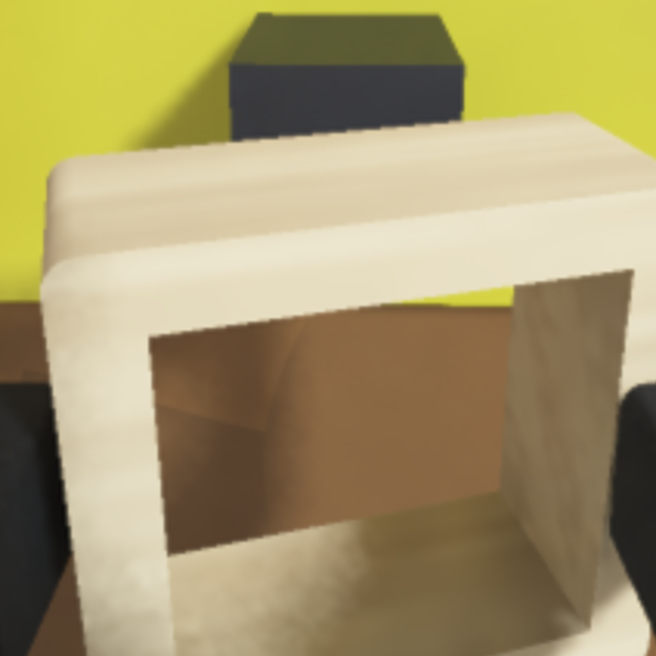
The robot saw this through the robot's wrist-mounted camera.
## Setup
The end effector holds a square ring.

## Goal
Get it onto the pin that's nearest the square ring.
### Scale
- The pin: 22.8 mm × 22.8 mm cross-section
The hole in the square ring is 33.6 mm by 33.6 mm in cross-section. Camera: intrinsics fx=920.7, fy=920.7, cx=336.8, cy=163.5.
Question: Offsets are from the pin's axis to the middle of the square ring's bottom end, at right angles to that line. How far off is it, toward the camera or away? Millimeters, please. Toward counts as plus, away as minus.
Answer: -13.3 mm

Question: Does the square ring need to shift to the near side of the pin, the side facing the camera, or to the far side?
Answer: near

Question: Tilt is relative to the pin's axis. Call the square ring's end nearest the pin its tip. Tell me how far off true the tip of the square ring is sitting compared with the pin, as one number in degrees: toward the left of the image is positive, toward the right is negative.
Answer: 16.3°
